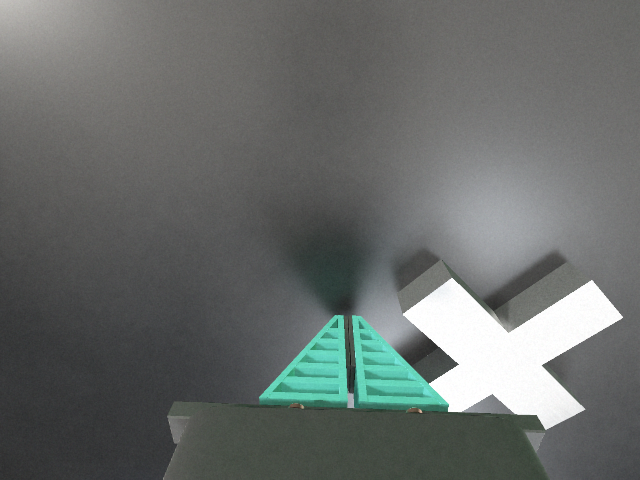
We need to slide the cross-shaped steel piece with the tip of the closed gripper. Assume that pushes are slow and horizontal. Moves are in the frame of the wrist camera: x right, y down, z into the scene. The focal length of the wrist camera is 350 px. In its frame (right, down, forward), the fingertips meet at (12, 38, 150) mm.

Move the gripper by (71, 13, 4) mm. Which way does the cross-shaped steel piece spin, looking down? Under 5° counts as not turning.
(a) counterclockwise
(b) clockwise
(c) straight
c
